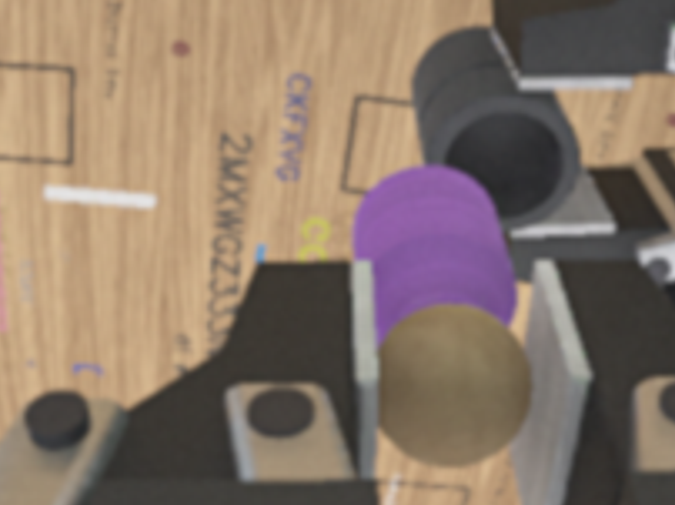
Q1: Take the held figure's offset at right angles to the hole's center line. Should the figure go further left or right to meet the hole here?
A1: right
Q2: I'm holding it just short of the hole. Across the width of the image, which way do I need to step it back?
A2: To the right.
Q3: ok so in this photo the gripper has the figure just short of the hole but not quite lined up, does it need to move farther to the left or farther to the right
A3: farther to the right
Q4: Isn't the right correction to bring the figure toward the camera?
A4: No
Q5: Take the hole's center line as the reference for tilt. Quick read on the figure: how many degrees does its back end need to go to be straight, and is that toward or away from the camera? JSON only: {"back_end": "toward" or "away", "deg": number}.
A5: {"back_end": "away", "deg": 2}
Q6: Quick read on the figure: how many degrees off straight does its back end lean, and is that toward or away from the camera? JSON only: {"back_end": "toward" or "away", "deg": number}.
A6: {"back_end": "toward", "deg": 2}
